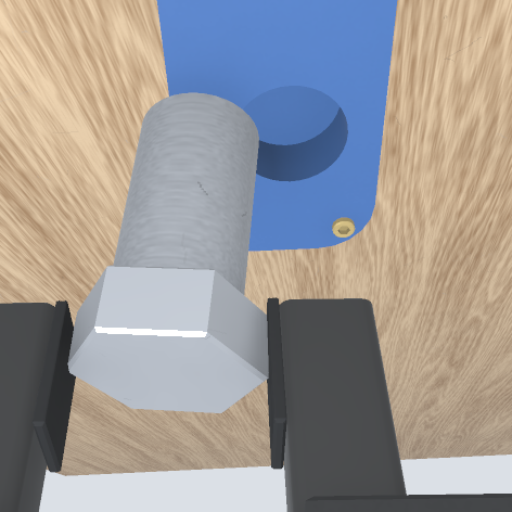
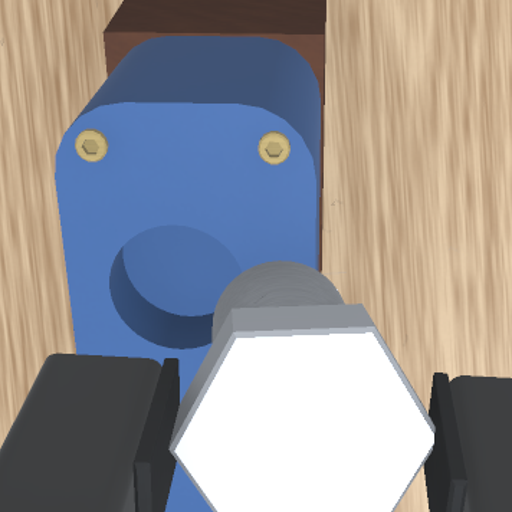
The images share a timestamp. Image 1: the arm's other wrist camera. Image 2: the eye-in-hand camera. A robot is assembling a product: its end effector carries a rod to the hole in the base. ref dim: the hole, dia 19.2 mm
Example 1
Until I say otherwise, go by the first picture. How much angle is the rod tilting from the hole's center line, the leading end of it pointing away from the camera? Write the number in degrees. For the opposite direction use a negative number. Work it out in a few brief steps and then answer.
Leading end at (200, 136)
30 mm back along its center line: (176, 296)
If it were straight, that would be at (196, 269)
The difference has a component of 30.1 px away from the camera
At about 5.11 px/mm, that's 30.1 / 5.11 = 5.9 mm
Its rear end leans asin(5.9 / 30) = 11° that way, so its leading end points towards the camera
So: -11

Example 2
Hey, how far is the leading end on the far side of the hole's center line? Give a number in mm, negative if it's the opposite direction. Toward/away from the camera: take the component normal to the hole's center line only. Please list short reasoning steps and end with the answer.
The first picture: leading end at (200, 136), hole at (290, 136)
The second picture: leading end at (280, 327), hole at (177, 289)
Let g be the gap along the axis, d the offset away from the first picture's camera, and s the offset to the right in the first picture
s ≈ -14.7 mm
In the first picture it looks -1.6 mm out along the axis: 0.58 g + 0.81 d + 0.08 s = -1.6
In the second picture it looks 0.6 mm out along the axis: 0.45 g - 0.85 d + 0.29 s = 0.6
Solving: g = 4.2 mm, d = -3.5 mm
So: -3.5

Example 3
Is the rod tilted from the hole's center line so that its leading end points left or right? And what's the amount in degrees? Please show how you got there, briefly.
Leading end at (200, 136)
30 mm back along its center line: (176, 296)
If it were straight, that would be at (196, 269)
The difference has a component of 23.6 px left
At about 7.3 px/mm, that's 23.6 / 7.3 = 3.2 mm
Its rear end leans asin(3.2 / 30) = 6° that way, so its leading end points right
So: Right, 6°

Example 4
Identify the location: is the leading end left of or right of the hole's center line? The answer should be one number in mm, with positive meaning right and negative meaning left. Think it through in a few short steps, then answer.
Leading end at (200, 136), hole at (290, 136)
Gap along the axis ≈ 4.1 mm
Pushed straight in, it lands at (200, 121)
Its miss has a component of 89.0 px left
Scale that way ≈ 6.05 px/mm
Offset = 89.0 / 6.05 = 14.7 mm
So: -14.7
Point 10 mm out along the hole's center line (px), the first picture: (294, 173)
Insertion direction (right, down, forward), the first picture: [-0.01, -0.73, 0.69]
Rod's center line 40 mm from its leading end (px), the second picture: (304, 435)
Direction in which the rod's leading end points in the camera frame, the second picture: [-0.08, -0.33, 0.94]
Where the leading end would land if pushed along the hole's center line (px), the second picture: (282, 314)

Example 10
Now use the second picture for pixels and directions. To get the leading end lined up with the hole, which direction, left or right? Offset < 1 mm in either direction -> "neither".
Left

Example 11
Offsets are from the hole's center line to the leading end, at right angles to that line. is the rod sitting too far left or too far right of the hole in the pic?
too far right
